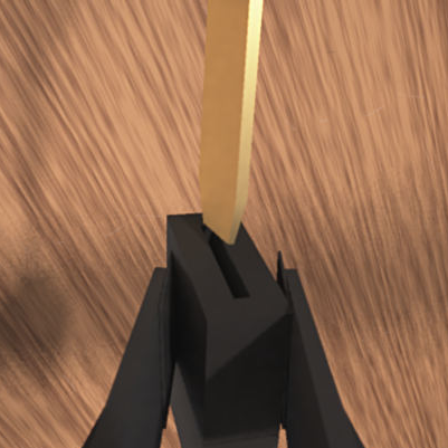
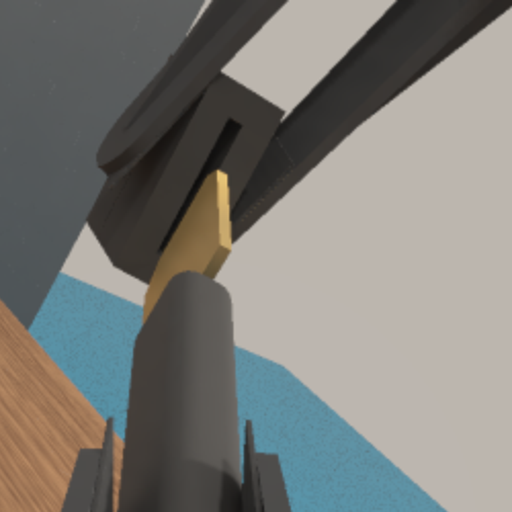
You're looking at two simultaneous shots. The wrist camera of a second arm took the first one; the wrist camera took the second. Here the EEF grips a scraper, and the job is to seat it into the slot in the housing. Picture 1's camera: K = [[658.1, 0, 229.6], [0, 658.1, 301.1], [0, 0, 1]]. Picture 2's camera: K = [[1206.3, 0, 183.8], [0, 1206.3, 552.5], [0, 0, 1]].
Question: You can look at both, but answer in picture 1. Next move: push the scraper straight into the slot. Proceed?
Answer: No. Swing the scraper's rear end 14.7° toward the viewer, pivoting on its tip. Move the scraper 1.2 mm to the right and 5.2 mm toward the viewer. Then slide it straight in.
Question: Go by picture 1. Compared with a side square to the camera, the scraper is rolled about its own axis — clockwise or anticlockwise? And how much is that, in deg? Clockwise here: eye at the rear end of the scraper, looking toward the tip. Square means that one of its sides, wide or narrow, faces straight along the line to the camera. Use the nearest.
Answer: Anticlockwise, 16.1°
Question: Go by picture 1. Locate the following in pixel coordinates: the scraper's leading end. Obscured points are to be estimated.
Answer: x=217, y=232
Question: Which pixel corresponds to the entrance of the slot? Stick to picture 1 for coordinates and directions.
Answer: x=223, y=258
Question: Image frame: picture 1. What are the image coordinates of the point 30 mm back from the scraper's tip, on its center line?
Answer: x=229, y=52
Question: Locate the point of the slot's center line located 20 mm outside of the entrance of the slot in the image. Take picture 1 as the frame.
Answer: x=228, y=146
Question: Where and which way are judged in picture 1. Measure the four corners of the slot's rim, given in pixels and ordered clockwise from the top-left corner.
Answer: x=200, y=225, x=214, y=224, x=250, y=297, x=233, y=298
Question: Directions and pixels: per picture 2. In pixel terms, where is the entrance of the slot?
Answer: x=198, y=190
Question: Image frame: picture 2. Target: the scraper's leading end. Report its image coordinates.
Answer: x=185, y=220
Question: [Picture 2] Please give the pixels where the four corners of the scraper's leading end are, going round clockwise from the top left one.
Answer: x=207, y=176, x=212, y=178, x=163, y=262, x=159, y=259
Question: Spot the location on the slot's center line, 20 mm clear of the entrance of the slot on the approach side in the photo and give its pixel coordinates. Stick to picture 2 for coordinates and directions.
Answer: x=223, y=210
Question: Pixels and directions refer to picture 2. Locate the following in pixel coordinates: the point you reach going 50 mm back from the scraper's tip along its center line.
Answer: x=181, y=348
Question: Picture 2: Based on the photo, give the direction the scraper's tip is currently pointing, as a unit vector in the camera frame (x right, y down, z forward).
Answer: [0.01, -0.58, 0.82]
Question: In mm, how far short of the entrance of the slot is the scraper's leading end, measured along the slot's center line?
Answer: 2.2 mm
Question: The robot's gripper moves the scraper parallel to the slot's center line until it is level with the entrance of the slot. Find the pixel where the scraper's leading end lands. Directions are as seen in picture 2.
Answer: x=182, y=218
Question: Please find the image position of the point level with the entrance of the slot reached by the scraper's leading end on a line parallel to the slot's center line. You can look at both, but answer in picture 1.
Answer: x=217, y=243
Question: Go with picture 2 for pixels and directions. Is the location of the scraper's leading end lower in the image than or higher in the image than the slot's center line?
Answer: Lower
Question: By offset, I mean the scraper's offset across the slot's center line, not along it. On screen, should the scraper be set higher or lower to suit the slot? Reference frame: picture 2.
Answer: higher
